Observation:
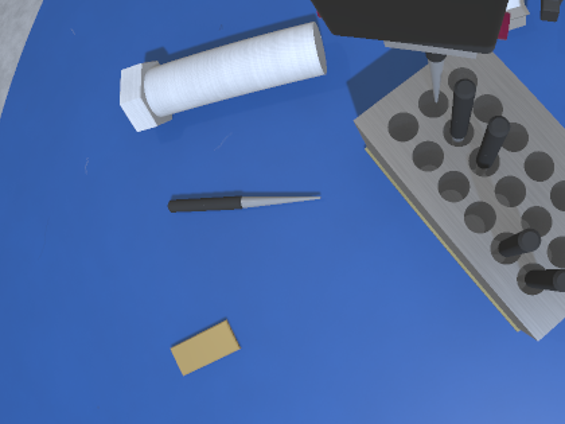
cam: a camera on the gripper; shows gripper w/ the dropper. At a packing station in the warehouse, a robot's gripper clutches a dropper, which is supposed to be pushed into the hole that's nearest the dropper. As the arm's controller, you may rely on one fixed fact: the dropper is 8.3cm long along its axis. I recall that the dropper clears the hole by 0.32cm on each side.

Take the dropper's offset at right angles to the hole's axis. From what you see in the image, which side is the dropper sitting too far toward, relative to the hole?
The right
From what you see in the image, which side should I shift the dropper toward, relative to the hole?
The left
